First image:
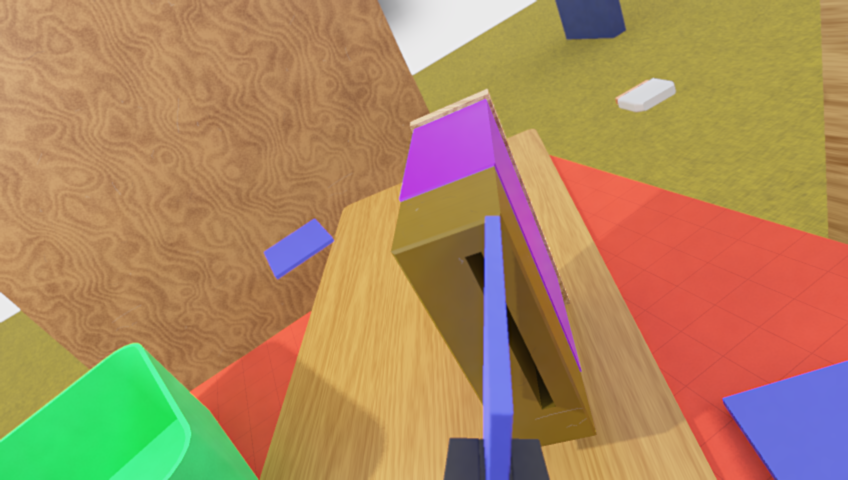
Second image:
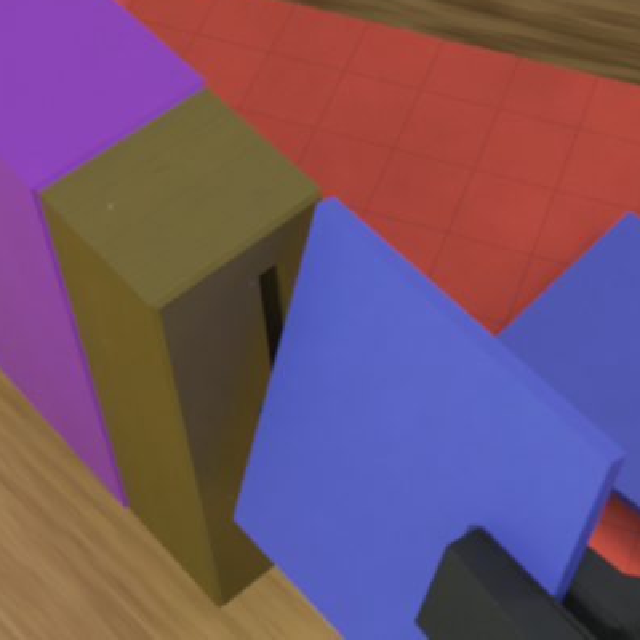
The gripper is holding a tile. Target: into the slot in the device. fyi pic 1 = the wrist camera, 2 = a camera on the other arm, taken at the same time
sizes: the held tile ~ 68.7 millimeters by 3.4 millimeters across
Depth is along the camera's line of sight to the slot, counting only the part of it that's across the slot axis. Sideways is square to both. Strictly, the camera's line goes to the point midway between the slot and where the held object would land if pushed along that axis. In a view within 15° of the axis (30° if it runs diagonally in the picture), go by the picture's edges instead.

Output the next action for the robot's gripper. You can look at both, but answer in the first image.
Tilt the tile's rear end 2° away from the camera, pivoting on its leading end. Roll it 22° counterclockwise, as seen from its rear end. Shift the tile 6.7 mm right and 12.7 mm away from the camera. Then guide it straight in.
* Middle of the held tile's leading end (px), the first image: (490, 319)
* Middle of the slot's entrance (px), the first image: (515, 339)
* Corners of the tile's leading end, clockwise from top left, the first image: (485, 216), (499, 216), (493, 399), (483, 399)
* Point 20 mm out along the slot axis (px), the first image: (521, 392)
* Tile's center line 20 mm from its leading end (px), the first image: (491, 370)
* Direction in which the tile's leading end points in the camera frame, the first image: [0.10, -0.52, 0.85]
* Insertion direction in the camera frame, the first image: [0.06, -0.55, 0.83]
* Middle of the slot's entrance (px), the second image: (286, 389)
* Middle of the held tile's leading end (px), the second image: (279, 367)
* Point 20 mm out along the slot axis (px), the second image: (363, 466)
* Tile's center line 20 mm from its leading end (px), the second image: (358, 445)
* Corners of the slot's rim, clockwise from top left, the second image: (258, 275), (283, 258), (309, 483), (288, 498)
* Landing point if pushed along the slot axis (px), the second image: (265, 354)
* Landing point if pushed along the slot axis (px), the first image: (489, 310)
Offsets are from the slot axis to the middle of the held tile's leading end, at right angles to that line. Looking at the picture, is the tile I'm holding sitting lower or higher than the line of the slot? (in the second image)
higher
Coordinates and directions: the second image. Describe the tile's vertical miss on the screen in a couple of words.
Too far up
